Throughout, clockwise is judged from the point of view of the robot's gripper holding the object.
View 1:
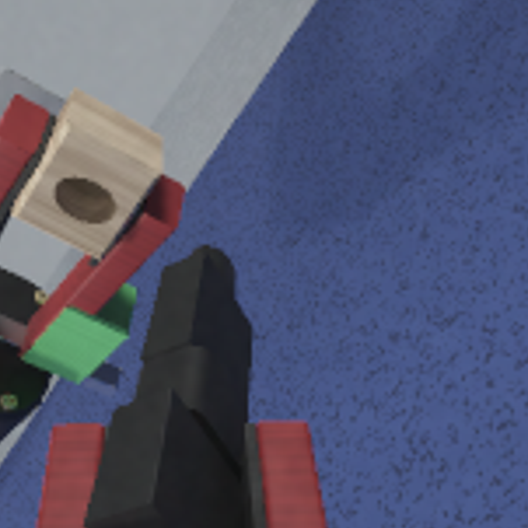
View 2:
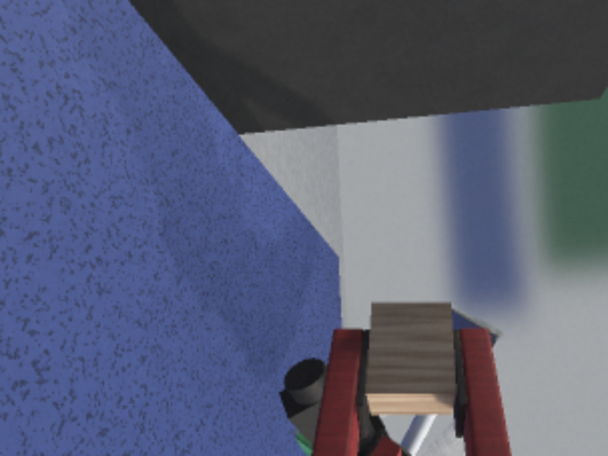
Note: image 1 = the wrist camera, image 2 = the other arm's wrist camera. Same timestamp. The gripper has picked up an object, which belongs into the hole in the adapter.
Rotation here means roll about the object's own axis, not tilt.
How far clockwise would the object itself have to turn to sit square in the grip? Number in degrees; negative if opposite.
+29
